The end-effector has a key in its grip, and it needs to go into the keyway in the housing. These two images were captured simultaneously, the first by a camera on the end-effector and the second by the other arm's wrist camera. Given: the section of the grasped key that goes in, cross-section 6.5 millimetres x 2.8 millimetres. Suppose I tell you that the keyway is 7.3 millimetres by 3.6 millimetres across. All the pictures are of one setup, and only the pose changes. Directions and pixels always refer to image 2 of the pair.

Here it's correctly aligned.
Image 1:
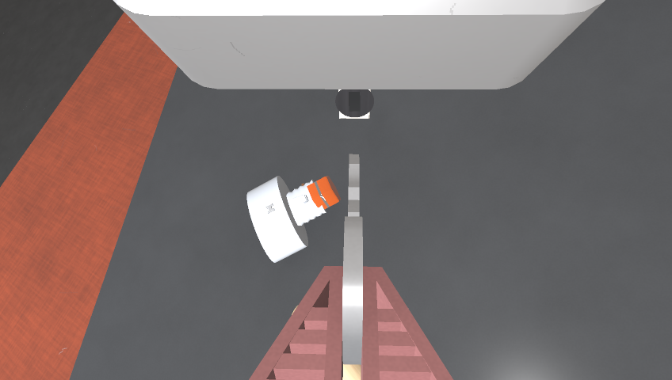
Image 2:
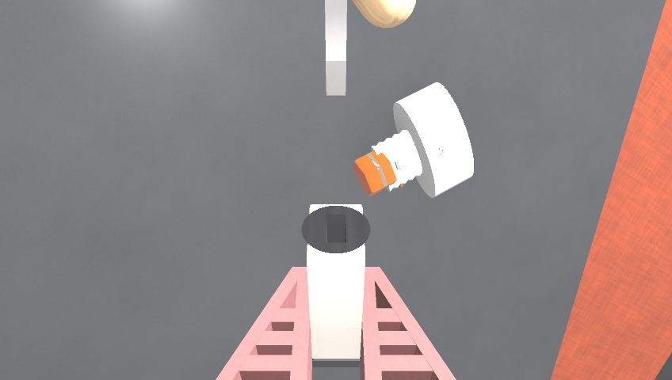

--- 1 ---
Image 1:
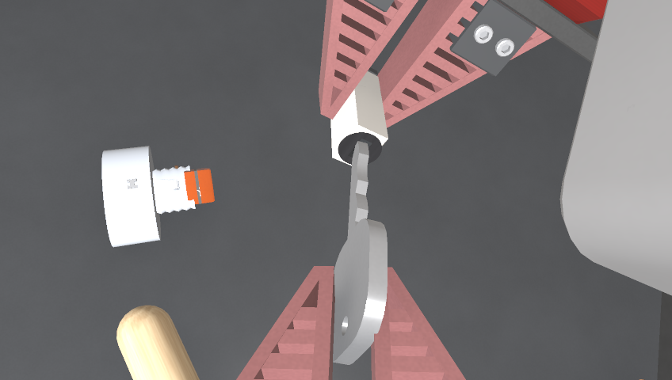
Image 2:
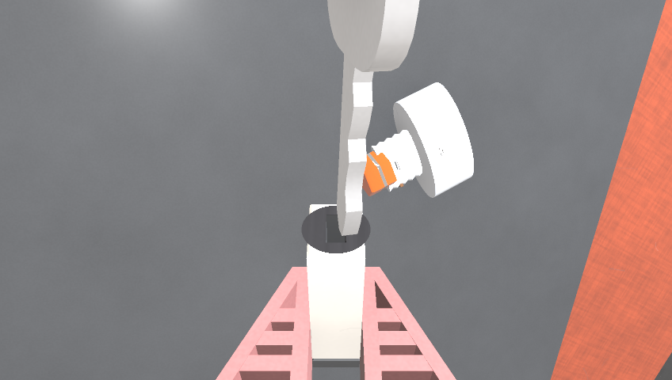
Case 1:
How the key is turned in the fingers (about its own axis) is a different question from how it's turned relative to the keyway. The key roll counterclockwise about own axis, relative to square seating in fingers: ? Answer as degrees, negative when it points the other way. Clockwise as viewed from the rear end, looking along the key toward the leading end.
-19
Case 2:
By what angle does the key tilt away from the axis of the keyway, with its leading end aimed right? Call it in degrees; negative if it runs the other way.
-2
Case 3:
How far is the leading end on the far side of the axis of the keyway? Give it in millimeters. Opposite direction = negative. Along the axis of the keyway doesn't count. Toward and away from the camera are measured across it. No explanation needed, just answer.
-3.5
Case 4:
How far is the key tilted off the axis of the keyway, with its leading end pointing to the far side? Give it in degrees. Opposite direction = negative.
-7
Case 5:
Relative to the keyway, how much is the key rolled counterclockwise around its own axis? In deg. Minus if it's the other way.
+13
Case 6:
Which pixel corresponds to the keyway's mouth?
(335, 228)
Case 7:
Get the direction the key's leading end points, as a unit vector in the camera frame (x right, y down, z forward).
[-0.04, 0.84, 0.54]
